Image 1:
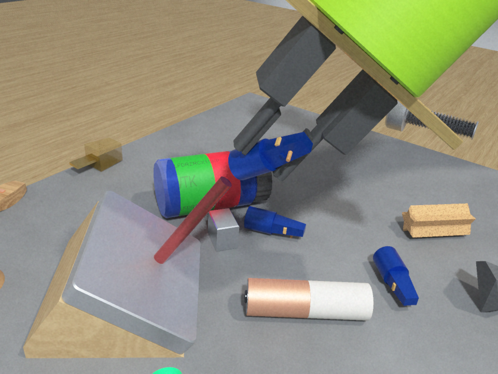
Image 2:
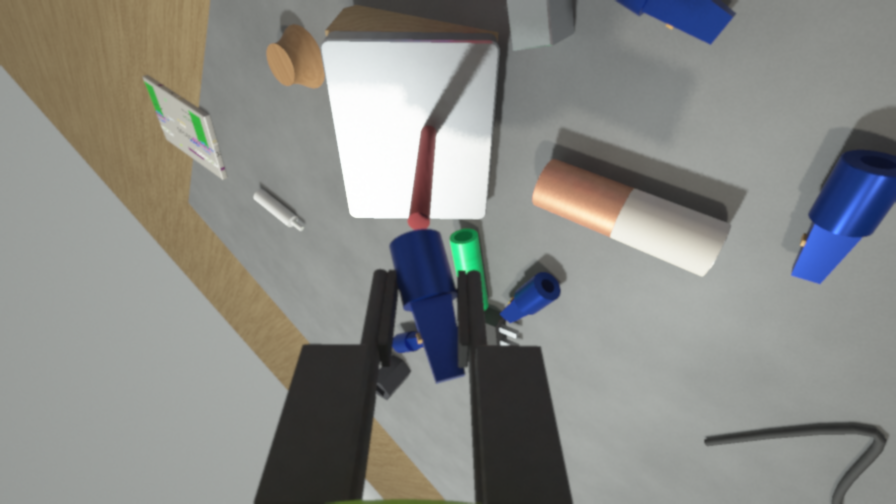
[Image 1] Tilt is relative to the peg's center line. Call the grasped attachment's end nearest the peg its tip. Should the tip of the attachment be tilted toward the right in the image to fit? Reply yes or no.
yes
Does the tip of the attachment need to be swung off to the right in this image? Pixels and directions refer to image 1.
Yes.
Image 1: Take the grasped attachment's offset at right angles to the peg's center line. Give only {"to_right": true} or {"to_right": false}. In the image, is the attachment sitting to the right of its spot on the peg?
{"to_right": false}
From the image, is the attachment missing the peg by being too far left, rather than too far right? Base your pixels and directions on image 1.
Yes
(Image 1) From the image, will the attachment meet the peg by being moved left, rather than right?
No
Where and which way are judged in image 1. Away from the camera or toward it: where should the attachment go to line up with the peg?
Toward it
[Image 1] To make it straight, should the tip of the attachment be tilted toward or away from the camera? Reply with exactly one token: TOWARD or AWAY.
TOWARD
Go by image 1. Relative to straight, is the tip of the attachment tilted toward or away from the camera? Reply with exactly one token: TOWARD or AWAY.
AWAY
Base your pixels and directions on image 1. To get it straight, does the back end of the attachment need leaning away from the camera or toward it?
Away from the camera
